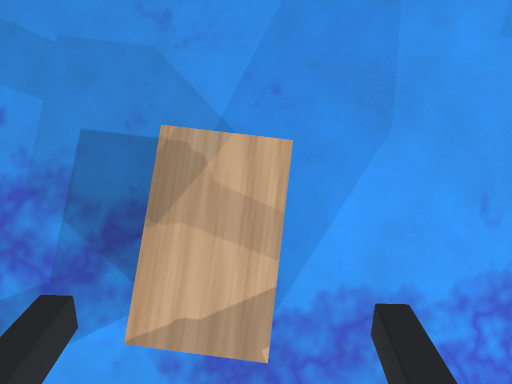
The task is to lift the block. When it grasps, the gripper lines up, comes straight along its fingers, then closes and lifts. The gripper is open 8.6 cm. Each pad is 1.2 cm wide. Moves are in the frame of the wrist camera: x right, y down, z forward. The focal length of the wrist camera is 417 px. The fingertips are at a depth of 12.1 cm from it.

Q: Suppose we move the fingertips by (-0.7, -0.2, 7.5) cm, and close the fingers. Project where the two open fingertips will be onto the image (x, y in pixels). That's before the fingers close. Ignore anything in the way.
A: (129, 262) and (312, 266)

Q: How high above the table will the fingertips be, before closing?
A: 2.6 cm

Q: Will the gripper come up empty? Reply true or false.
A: false

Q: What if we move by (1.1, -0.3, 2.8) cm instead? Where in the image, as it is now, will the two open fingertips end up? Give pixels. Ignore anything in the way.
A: (140, 281) and (382, 287)

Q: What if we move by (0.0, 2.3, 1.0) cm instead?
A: (89, 375) and (363, 383)

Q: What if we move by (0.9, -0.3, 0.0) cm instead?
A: (107, 302) and (404, 310)

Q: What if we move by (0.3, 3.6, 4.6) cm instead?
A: (133, 369) and (349, 375)

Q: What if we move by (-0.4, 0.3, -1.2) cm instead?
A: (40, 337) and (368, 346)
